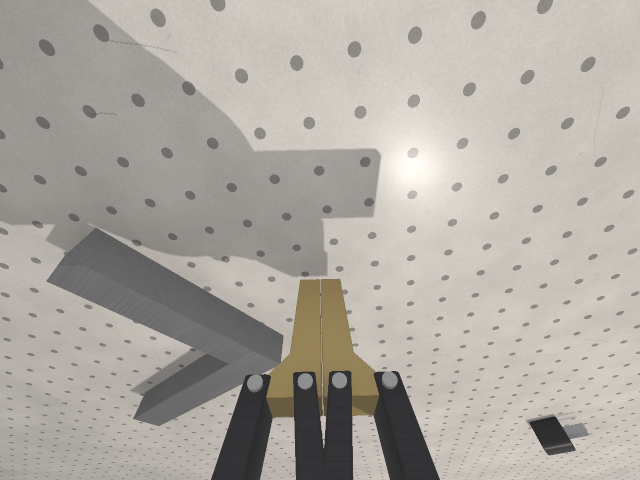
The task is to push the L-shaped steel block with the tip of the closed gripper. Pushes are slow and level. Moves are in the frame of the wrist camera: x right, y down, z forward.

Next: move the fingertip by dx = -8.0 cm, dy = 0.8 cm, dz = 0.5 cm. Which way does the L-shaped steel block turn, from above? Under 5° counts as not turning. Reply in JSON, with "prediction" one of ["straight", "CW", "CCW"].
{"prediction": "CCW"}
